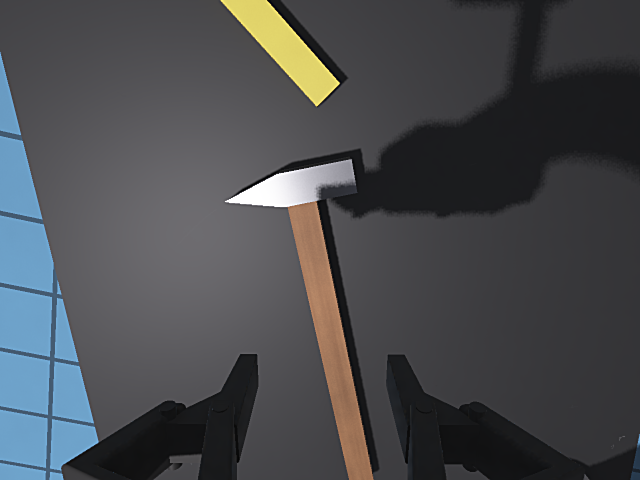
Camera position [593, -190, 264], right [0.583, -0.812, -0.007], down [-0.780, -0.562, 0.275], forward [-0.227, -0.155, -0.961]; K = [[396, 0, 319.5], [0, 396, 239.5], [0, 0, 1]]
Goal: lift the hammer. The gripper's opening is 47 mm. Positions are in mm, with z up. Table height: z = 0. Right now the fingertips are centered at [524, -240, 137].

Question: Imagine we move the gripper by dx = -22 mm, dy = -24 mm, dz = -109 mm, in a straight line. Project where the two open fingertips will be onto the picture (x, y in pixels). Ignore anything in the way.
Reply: [296, 314] and [368, 314]

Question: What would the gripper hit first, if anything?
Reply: Nothing
